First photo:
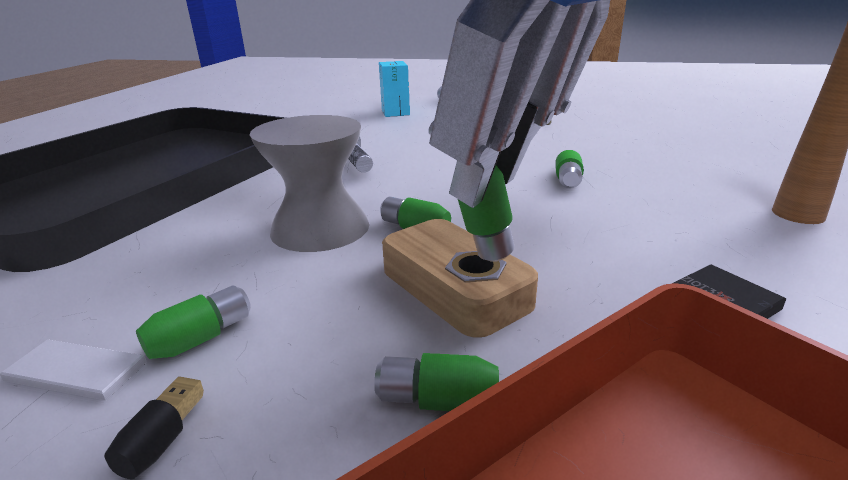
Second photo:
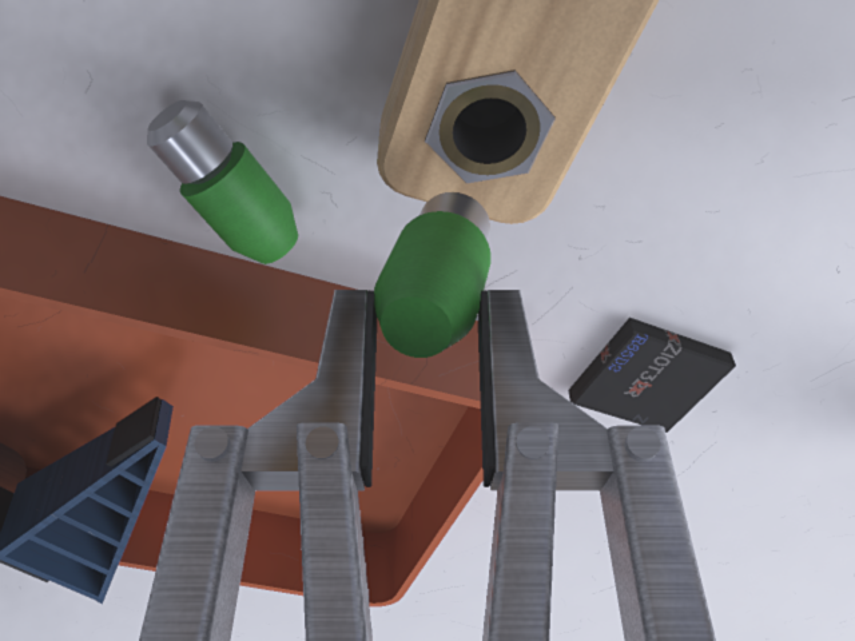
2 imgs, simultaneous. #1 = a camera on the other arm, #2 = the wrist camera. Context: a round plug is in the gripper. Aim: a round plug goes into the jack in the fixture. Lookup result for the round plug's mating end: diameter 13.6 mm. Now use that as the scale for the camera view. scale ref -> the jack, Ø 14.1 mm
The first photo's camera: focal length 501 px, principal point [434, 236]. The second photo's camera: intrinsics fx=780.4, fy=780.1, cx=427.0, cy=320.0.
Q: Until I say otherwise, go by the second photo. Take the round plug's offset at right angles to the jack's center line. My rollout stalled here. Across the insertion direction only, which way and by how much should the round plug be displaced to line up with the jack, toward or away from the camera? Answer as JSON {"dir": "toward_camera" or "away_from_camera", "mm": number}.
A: {"dir": "toward_camera", "mm": 11.6}
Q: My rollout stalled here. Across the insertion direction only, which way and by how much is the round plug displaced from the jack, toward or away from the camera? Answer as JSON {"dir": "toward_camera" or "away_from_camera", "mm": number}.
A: {"dir": "away_from_camera", "mm": 11.6}
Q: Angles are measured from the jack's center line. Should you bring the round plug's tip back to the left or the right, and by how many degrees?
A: The left, 9.8°
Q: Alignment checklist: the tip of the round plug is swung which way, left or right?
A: right
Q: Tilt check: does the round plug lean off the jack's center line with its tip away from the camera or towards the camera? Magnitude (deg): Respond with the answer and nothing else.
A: away, 11.4°
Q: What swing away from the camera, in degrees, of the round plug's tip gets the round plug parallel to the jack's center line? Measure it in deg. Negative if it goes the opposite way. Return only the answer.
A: -11.4
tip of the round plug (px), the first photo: [497, 253]
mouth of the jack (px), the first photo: [476, 264]
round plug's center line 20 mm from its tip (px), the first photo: [485, 207]
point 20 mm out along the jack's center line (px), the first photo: [477, 219]
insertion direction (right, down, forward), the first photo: [0.02, 0.88, 0.47]
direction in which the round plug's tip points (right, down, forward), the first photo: [0.27, 0.82, 0.50]
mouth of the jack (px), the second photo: [489, 131]
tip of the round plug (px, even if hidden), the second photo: [456, 221]
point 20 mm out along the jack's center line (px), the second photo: [496, 191]
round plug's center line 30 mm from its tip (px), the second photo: [425, 302]
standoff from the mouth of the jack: 11.7 mm
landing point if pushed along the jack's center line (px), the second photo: [454, 186]
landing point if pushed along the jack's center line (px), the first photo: [495, 280]
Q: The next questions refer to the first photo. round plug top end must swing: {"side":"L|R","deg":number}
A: {"side":"R","deg":14.1}
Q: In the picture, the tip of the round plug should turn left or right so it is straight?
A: left
